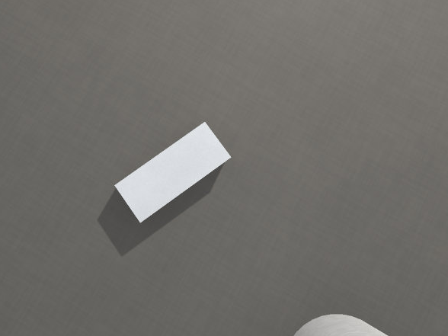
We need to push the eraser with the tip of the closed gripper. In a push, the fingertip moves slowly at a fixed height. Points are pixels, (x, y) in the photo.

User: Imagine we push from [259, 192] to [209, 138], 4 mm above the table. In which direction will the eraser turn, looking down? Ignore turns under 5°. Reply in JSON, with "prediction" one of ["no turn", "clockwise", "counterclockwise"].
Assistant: {"prediction": "counterclockwise"}
